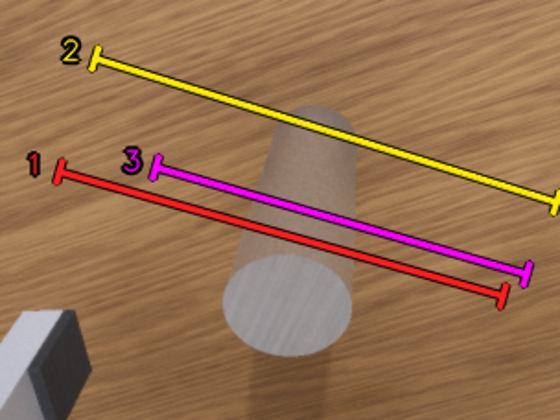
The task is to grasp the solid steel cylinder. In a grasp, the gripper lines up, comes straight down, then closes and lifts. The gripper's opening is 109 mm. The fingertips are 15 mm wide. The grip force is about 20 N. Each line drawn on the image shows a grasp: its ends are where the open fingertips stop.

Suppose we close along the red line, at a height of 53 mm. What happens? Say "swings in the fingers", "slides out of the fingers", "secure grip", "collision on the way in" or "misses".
secure grip
